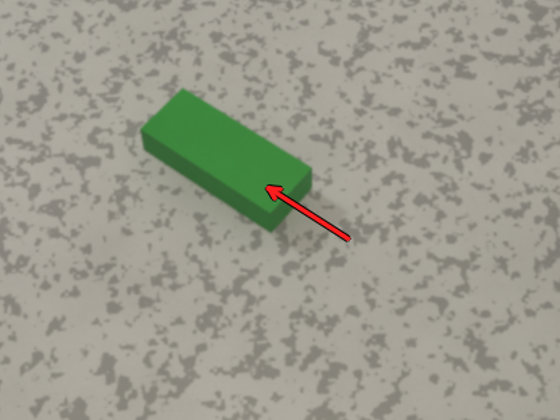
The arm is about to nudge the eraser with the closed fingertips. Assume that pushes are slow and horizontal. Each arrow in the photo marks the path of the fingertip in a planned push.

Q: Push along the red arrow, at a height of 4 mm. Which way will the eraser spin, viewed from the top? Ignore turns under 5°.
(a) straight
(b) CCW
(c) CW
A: a
